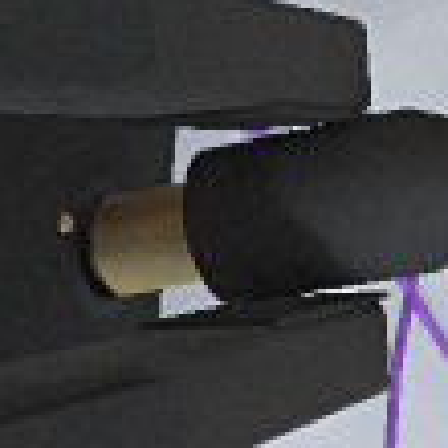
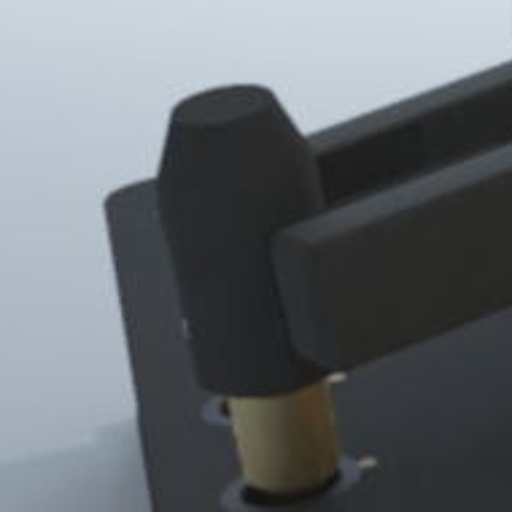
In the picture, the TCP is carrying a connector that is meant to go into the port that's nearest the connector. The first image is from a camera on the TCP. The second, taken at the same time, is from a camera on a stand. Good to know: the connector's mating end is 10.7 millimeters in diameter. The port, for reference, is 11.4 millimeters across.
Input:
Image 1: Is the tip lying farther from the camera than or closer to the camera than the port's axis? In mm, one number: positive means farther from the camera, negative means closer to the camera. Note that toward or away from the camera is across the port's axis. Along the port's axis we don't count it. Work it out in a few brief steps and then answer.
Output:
Image 1: tip at (104, 248), port at (103, 248)
Image 2: tip at (294, 478), port at (291, 485)
Let g be the gap along the axis, d the offset away from image 1's camera, and s the offset downward in image 1
s ≈ 0.1 mm
In image 1 it looks 0.2 mm out along the axis: 0.88 g + 0.48 d = 0.2
In image 2 it looks 0.6 mm across the axis (right is positive): -0.94 d - 0.34 s = 0.6
Solving: g = 0.6 mm, d = -0.7 mm
So: -0.7
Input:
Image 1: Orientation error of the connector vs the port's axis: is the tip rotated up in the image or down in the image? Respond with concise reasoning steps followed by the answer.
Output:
Tip at (104, 248)
30 mm back along its center line: (363, 200)
If it were straight, that would be at (367, 232)
The difference has a component of 32.1 px up in the image
At about 9.97 px/mm, that's 32.1 / 9.97 = 3.2 mm
Its back end leans asin(3.2 / 30) = 6° that way, so its tip points down in the image
So: down
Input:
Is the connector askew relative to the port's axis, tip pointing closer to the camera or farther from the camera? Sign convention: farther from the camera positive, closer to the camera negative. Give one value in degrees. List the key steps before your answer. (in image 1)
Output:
If it were straight, the connector would be seen about 61° from end-on
It's seen about 61° from end-on
Its back end leans 61 - 61 = 0°
So: 0
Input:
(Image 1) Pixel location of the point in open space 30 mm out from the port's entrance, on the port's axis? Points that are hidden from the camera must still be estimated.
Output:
(364, 231)
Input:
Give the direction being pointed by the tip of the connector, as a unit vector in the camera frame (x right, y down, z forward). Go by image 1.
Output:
[-0.90, 0.14, 0.41]
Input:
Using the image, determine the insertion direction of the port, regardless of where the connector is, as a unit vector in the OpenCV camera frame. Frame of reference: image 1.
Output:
[-0.92, 0.04, 0.40]
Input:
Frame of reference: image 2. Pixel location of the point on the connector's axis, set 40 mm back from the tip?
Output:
(228, 134)
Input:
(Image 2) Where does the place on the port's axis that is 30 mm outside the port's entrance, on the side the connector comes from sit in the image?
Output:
(226, 224)
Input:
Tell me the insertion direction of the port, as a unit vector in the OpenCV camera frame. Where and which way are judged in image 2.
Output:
[0.24, 0.90, 0.36]
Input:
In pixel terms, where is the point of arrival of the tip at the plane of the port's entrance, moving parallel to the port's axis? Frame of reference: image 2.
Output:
(296, 482)
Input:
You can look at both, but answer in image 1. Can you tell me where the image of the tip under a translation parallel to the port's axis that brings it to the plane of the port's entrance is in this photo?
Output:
(100, 249)
